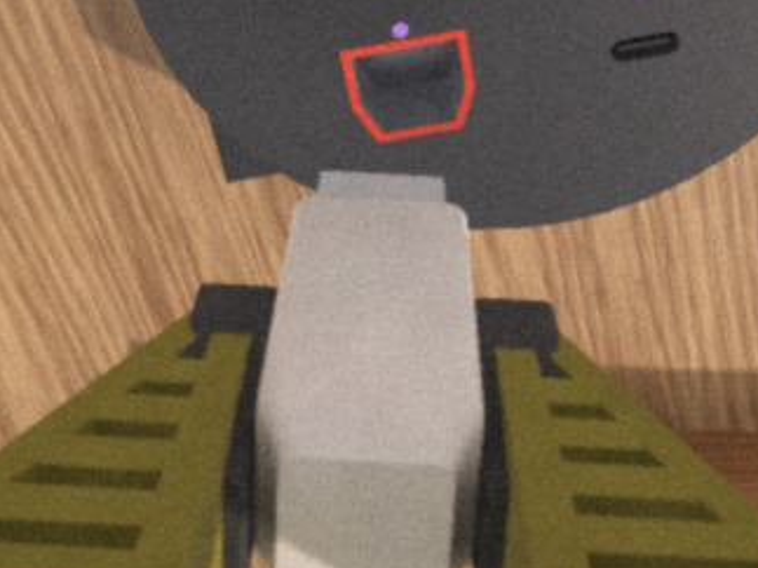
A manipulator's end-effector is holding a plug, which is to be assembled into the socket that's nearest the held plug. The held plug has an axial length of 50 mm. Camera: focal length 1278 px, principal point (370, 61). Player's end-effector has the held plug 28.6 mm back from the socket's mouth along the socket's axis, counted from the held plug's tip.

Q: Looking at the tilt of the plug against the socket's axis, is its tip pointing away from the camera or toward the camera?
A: away
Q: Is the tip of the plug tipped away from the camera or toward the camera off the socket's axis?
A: away
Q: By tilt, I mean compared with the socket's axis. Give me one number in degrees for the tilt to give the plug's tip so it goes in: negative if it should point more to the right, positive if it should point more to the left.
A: +3°
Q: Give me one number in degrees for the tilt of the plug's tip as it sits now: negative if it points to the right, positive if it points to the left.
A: -3°
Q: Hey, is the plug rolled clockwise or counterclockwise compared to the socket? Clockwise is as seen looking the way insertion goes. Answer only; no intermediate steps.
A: clockwise
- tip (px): (379, 220)
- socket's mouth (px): (411, 88)
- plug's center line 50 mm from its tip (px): (363, 529)
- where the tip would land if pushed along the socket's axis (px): (370, 93)
